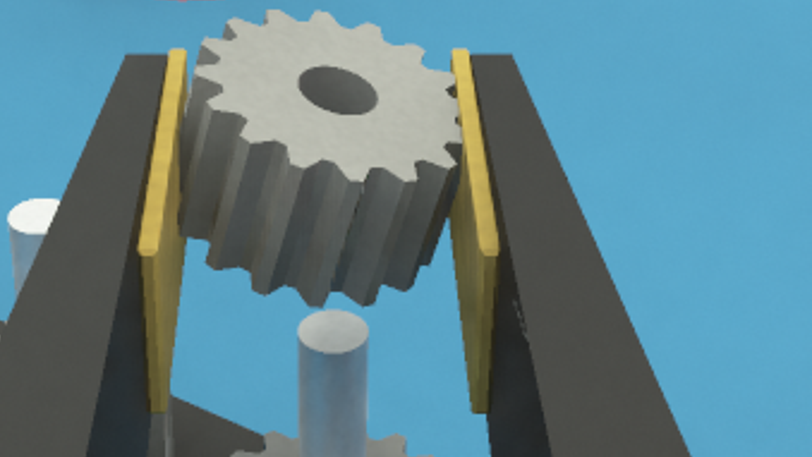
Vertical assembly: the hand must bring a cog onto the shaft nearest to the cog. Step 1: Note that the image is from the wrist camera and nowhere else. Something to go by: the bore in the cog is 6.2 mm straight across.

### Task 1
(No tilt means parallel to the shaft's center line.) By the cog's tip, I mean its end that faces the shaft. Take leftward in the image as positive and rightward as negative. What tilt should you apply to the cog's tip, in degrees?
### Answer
-13.9°
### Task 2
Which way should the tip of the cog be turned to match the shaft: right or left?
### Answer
Right
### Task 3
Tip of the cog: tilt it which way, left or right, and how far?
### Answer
13.9° to the right
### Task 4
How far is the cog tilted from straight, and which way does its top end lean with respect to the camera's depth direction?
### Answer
4.7 degrees, top end toward the camera
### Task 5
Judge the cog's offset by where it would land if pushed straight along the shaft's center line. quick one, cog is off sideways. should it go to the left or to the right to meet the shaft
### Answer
to the right
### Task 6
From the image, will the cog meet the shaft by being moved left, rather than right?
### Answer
No
